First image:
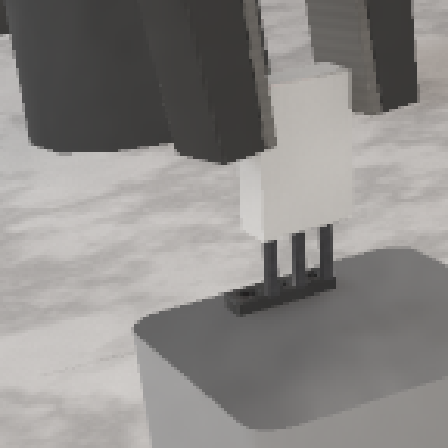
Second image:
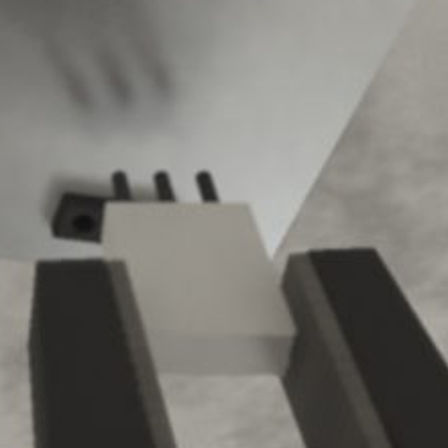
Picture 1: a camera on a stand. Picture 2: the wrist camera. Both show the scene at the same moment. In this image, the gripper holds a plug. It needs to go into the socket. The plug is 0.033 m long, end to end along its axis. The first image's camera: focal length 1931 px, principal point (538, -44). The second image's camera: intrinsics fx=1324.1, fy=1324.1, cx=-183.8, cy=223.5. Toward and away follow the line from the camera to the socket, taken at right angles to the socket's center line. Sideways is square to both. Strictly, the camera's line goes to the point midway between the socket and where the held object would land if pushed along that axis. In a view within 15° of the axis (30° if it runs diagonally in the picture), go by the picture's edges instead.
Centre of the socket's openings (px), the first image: (279, 283)
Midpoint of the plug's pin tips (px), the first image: (299, 285)
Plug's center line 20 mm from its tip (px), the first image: (295, 158)
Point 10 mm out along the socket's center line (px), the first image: (269, 222)
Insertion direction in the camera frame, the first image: [0.13, 0.98, 0.17]
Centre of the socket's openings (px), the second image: (120, 229)
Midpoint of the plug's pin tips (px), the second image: (160, 177)
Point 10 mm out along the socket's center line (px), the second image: (135, 283)
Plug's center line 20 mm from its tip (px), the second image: (189, 277)
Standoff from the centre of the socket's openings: 2.7 mm
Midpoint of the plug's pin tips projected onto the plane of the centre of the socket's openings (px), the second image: (156, 163)
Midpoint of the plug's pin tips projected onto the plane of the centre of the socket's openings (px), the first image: (302, 302)
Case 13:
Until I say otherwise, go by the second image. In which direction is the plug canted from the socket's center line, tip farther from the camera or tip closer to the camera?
Farther
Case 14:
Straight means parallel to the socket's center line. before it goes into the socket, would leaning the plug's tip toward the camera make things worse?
no
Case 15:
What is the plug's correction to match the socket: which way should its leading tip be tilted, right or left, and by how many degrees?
Left, 1.7 degrees
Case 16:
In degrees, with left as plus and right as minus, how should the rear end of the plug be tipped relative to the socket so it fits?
-1.7°
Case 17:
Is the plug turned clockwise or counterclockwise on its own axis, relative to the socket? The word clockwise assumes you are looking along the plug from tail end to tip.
Counterclockwise
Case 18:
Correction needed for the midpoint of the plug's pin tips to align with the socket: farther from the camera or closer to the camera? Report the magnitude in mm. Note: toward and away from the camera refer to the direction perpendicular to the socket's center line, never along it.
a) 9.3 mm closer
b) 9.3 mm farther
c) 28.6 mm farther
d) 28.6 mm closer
b
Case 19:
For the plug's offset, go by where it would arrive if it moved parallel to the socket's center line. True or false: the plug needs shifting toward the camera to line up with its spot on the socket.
False
